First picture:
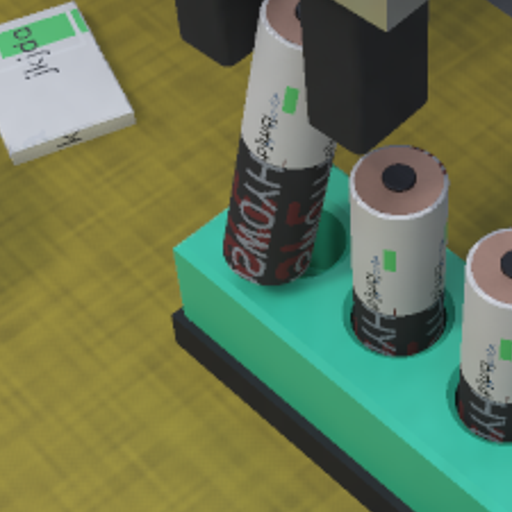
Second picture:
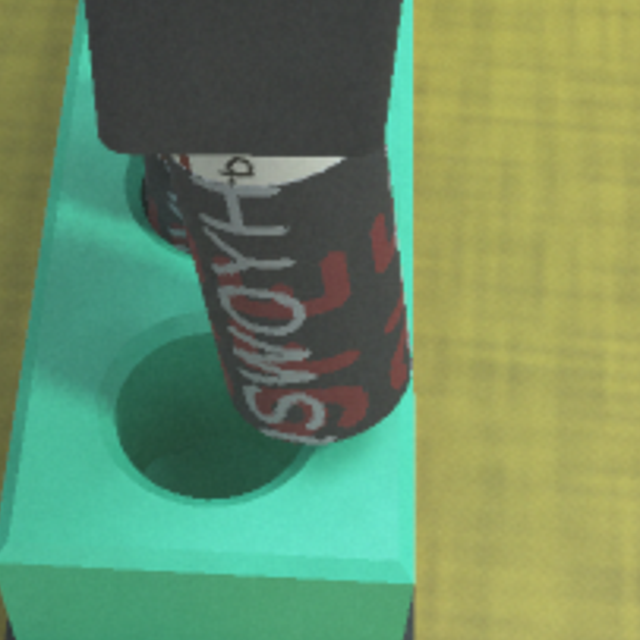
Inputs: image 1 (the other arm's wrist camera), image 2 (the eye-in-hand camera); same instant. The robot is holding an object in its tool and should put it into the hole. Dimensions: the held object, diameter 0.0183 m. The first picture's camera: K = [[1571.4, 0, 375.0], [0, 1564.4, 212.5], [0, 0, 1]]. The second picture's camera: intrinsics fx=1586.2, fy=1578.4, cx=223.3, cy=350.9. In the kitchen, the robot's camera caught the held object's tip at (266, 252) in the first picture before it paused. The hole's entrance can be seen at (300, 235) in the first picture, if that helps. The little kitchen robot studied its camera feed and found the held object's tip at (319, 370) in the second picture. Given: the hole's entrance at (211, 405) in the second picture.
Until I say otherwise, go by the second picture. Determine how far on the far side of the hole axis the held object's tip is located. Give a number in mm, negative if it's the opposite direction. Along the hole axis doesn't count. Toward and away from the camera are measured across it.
1.1
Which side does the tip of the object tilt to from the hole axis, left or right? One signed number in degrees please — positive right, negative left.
8.9
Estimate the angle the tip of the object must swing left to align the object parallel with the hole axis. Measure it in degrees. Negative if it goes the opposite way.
8.9
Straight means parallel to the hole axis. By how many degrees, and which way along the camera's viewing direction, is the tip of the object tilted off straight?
6.2° toward the camera
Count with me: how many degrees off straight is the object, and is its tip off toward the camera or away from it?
6.2 degrees, toward the camera.
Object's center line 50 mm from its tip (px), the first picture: (300, 77)
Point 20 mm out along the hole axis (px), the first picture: (295, 173)
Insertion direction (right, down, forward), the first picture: [0.01, 0.64, 0.77]
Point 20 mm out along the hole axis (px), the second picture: (207, 291)
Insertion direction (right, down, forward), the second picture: [0.01, 0.54, 0.84]
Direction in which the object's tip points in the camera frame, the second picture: [0.16, 0.62, 0.76]
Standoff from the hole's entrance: 5.1 mm
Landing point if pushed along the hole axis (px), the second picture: (317, 397)
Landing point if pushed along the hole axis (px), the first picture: (268, 267)
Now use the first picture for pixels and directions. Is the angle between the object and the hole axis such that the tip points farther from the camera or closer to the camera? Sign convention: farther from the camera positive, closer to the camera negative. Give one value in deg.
-1.3
